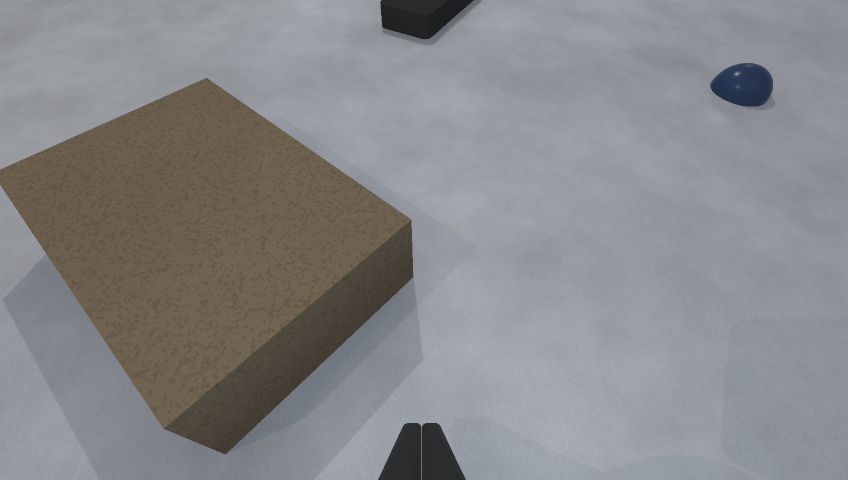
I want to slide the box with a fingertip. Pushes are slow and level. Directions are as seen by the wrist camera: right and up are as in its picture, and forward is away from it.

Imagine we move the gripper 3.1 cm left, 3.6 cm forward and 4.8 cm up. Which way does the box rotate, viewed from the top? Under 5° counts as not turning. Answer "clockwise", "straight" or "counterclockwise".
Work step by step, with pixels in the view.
The push goes from (421, 430) to (340, 257).
In the view, it goes mostly up.
The center of mass is at (214, 227).
The push's line passes right of the center of mass.
Pushing up, right of the center of mass, turns it counterclockwise.
Answer: counterclockwise
